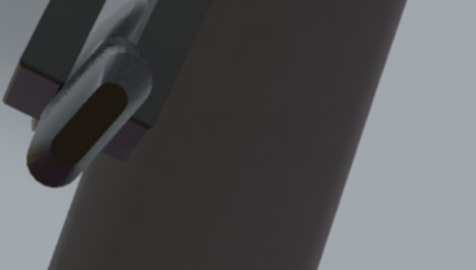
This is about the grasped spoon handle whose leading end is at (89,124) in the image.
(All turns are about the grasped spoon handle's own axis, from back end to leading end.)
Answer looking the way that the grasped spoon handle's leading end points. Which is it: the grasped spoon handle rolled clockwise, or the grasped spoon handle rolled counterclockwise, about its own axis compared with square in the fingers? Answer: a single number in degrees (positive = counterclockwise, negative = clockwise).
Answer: 15
